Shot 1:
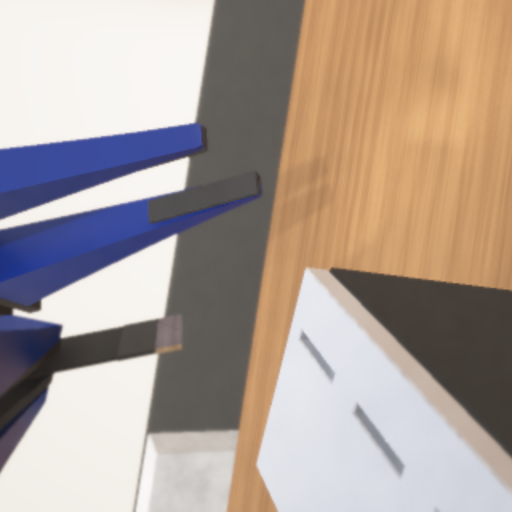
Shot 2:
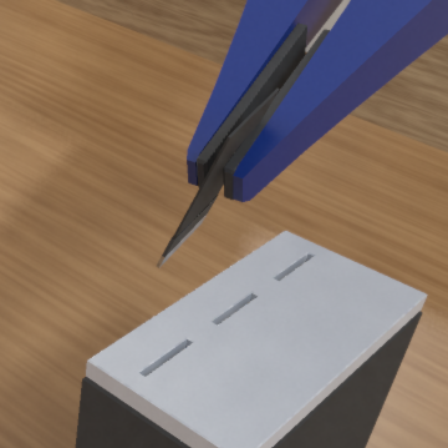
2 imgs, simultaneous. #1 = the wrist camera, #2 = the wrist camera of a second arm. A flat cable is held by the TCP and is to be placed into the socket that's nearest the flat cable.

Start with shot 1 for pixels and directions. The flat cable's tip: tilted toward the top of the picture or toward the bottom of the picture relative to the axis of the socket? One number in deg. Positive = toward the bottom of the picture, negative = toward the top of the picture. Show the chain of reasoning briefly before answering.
Tip at (181,330)
10 mm back along its center line: (121,342)
If it were straight, that would be at (122,325)
The difference has a component of 17.1 px toward the bottom of the picture
At about 6.49 px/mm, that's 17.1 / 6.49 = 2.6 mm
Its tail end leans asin(2.6 / 10) = 15° that way, so its tip points toward the top of the picture
Final answer: -15
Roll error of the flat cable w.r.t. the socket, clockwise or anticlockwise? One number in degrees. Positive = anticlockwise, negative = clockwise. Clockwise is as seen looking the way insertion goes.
8
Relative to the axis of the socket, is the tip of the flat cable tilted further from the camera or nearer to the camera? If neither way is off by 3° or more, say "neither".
Nearer
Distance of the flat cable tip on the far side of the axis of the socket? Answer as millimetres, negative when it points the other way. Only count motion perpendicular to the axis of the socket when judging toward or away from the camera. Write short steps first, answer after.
Shot 1: tip at (181,330), socket at (315,355)
Shot 2: tip at (179,244), socket at (166,356)
Let g be the gap along the axis, d the offset away from shot 1's camera, and s the offset downward in shot 1
s ≈ -2.3 mm
In shot 1 it looks 23.1 mm out along the axis: 0.91 g + 0.41 d = 23.1
In shot 2 it looks 23.8 mm out along the axis: 0.77 g - 0.63 d - 0.09 s = 23.8
Solving: g = 27.3 mm, d = -4.1 mm
Final answer: -4.1
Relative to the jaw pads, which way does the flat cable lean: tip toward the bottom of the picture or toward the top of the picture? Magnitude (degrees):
Up, 19°
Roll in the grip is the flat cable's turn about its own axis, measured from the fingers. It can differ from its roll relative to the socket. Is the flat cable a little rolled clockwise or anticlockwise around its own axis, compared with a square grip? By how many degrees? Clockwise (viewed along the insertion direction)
Clockwise, 2°
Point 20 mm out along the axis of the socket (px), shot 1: (212,347)
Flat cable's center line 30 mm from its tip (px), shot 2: (233,148)
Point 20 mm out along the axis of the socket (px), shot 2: (180,285)
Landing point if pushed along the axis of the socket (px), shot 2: (161,343)
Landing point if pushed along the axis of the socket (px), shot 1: (326,342)
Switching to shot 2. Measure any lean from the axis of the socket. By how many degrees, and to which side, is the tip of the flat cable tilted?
13° to the left
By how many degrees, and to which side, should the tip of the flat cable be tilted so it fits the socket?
13° to the right
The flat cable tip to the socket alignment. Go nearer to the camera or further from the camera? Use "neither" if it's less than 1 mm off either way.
Nearer
